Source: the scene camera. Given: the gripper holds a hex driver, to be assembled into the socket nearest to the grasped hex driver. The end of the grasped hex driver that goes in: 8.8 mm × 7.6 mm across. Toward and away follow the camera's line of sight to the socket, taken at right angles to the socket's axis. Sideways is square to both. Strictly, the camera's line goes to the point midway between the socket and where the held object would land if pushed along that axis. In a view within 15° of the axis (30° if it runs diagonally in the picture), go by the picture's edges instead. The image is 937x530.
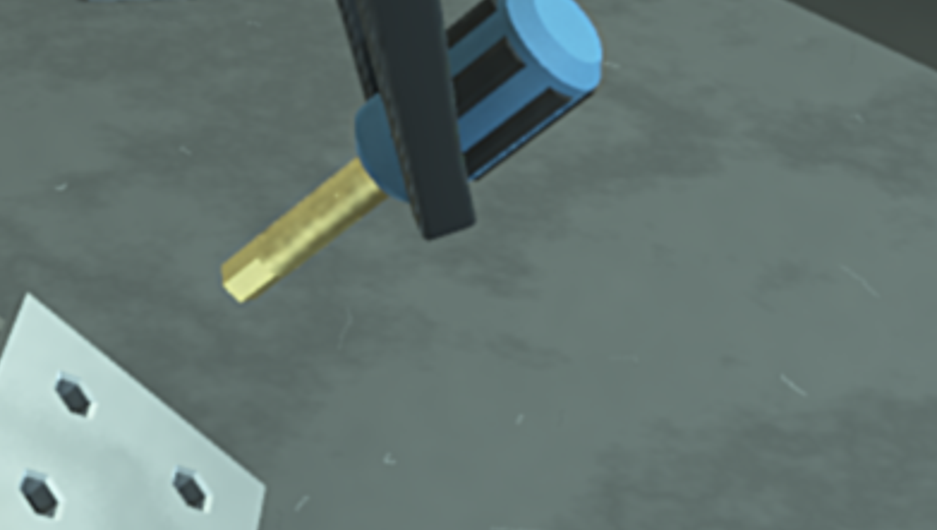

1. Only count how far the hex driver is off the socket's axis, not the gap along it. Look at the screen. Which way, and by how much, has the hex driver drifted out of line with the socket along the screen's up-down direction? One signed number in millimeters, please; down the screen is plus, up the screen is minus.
+4 mm
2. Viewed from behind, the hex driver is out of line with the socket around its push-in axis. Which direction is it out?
Counterclockwise
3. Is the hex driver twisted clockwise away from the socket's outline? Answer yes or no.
No
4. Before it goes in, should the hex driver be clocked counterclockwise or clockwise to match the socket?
clockwise
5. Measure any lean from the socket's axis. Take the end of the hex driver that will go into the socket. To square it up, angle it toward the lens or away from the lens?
Toward the lens
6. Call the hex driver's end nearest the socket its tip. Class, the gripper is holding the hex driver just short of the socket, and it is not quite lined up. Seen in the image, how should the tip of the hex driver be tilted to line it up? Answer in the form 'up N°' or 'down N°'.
down 2°
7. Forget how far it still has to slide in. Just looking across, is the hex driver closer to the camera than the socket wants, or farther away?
farther away
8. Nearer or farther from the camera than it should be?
farther
